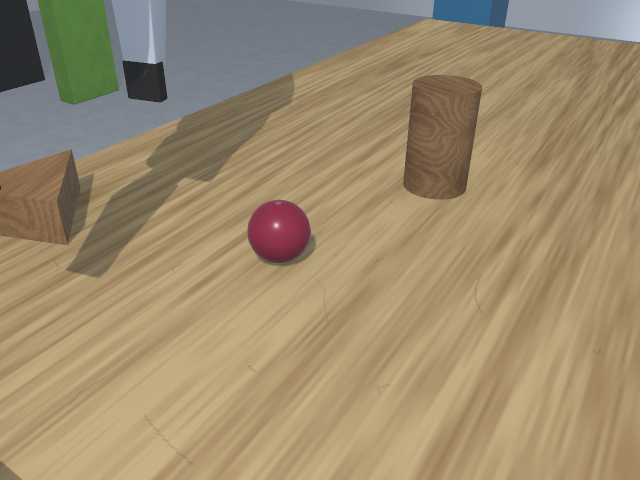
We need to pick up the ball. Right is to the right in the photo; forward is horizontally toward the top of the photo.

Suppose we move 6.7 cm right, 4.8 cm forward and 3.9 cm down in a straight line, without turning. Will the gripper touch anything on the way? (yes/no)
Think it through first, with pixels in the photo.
Path of the gripper's tip: [76, 136] to [249, 174]
Height above the table: 7.2 cm to 3.3 cm
Nothing is in the way.
Answer: no
